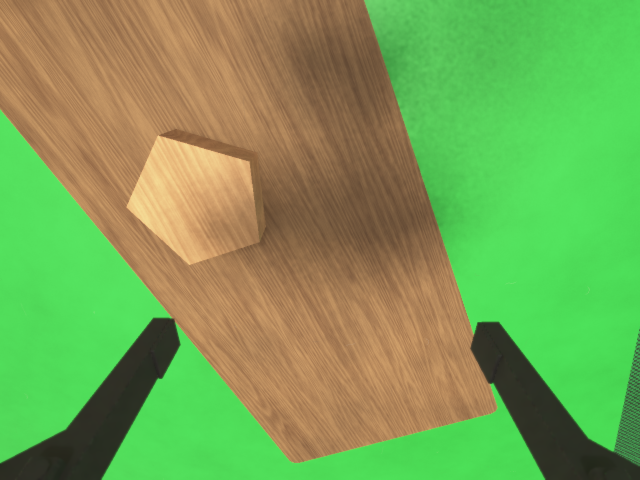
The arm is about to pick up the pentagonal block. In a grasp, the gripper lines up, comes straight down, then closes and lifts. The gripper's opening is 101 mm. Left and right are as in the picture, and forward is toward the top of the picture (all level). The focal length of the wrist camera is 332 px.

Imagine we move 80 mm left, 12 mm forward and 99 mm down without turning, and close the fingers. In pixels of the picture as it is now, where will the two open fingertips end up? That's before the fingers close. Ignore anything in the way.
(108, 199) and (276, 200)

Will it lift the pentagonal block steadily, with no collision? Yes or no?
Yes

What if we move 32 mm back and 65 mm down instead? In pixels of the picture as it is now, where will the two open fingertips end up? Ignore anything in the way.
(235, 295) and (415, 297)

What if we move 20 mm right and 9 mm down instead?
(241, 315) and (518, 318)

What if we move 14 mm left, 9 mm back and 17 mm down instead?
(164, 319) and (416, 322)

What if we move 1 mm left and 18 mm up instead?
(152, 372) and (494, 377)

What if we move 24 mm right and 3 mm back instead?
(249, 338) and (543, 342)

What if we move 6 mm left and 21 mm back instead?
(171, 375) and (443, 379)

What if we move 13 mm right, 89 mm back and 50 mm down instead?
(260, 388) and (430, 391)
